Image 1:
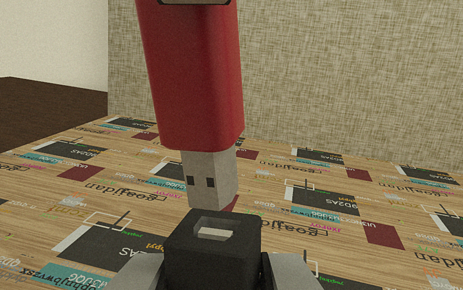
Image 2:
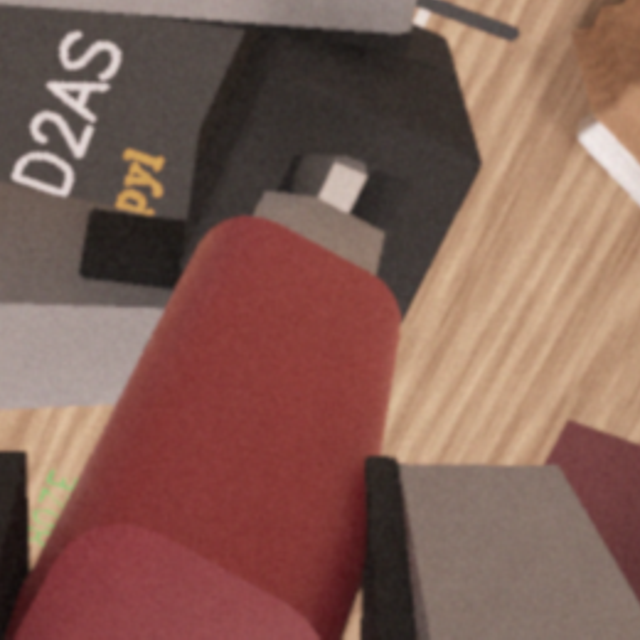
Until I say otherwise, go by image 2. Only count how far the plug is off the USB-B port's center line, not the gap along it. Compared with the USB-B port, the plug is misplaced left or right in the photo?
Left
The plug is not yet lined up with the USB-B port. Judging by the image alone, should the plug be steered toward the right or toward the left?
Toward the right
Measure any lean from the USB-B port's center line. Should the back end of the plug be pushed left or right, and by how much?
Right, 7°
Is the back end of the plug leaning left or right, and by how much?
Left, 7°
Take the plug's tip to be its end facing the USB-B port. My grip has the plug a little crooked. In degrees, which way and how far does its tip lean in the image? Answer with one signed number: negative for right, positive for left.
-7°
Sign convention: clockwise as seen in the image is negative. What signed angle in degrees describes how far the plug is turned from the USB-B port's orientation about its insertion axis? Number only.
-3
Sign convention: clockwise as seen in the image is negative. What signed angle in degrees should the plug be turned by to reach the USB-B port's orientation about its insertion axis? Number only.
3
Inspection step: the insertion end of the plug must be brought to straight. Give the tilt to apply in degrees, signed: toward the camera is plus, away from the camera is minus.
5°
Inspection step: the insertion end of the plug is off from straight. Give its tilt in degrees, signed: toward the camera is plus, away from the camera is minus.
-5°
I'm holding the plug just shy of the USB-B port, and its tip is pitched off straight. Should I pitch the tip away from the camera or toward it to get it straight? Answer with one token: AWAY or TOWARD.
TOWARD
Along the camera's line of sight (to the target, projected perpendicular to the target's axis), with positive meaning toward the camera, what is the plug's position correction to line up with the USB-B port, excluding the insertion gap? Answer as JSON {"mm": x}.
{"mm": -0.7}
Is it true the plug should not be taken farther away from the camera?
No
